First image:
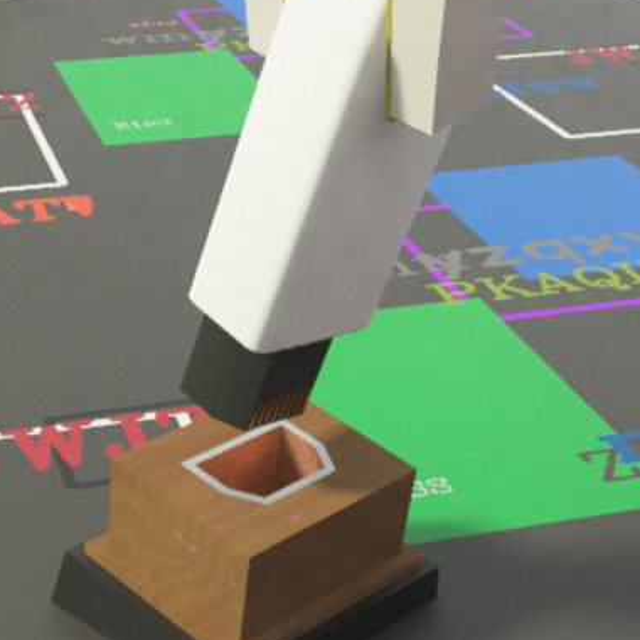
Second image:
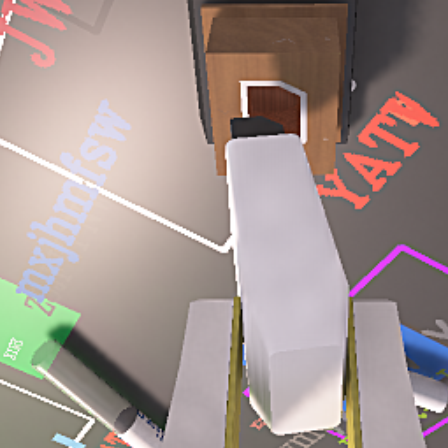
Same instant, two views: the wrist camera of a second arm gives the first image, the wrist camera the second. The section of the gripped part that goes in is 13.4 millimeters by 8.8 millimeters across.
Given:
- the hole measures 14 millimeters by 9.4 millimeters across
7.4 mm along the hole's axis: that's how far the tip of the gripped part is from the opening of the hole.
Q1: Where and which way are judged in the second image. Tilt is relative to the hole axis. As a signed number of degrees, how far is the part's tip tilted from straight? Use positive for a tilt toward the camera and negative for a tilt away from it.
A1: -9°

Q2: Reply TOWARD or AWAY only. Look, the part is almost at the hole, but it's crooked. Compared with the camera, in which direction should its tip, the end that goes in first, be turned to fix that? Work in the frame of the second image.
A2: TOWARD

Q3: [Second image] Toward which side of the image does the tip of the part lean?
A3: Left

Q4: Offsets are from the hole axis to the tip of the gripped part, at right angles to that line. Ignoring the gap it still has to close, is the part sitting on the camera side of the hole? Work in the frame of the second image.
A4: No

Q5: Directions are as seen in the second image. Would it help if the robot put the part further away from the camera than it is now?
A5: No
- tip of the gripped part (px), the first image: (247, 401)
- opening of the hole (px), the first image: (266, 463)
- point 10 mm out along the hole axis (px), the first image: (275, 389)
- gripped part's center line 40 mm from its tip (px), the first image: (372, 65)
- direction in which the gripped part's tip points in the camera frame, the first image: [-0.32, 0.73, 0.61]
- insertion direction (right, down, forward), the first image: [-0.11, 0.76, 0.64]
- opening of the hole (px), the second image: (274, 118)
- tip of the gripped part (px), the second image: (257, 150)
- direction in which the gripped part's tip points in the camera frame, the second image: [-0.14, -0.47, 0.87]
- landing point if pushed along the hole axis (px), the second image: (259, 124)
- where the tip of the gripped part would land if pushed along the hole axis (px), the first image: (241, 456)

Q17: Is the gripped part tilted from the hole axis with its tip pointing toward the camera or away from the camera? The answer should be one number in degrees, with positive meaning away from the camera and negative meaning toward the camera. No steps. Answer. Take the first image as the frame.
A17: -1

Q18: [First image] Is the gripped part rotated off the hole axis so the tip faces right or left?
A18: left

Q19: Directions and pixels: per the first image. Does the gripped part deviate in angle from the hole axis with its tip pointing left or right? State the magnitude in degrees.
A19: left, 12°
